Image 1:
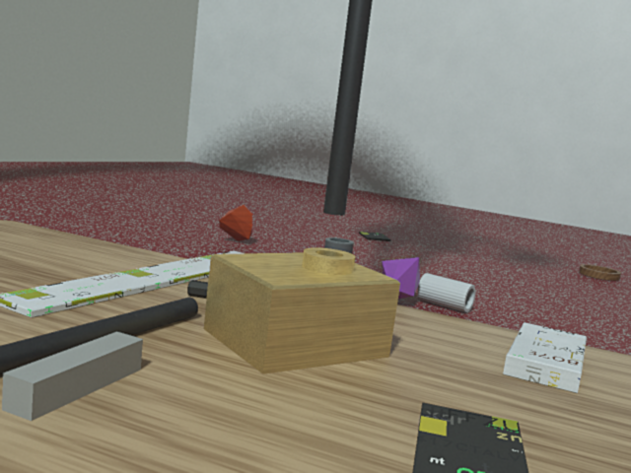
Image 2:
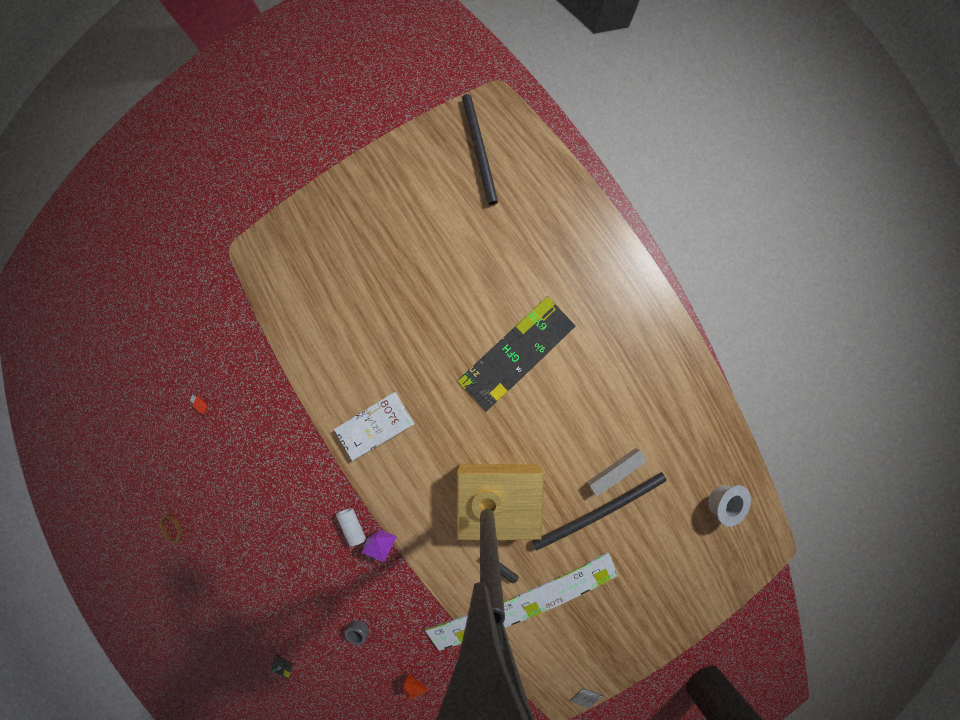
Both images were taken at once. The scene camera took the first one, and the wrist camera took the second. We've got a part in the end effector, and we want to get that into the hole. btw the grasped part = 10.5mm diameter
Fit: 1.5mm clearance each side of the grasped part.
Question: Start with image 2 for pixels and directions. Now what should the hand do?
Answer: It's lined up and straight, so slide it straight in.
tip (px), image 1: (334, 213)
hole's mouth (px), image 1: (329, 253)
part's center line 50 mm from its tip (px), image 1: (347, 106)
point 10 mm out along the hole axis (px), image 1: (332, 233)
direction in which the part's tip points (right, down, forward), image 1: [-0.12, 0.98, 0.17]
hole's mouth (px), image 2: (487, 506)
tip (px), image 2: (487, 515)
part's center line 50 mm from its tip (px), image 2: (488, 540)
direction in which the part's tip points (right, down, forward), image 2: [0.00, 0.06, 1.00]
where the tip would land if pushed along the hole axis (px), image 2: (486, 507)
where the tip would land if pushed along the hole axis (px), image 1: (329, 253)

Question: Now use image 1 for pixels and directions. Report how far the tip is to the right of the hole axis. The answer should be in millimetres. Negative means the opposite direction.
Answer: -0.2

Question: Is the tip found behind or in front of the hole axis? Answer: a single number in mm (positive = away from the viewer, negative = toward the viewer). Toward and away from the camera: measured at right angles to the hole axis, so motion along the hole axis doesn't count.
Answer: +1.0
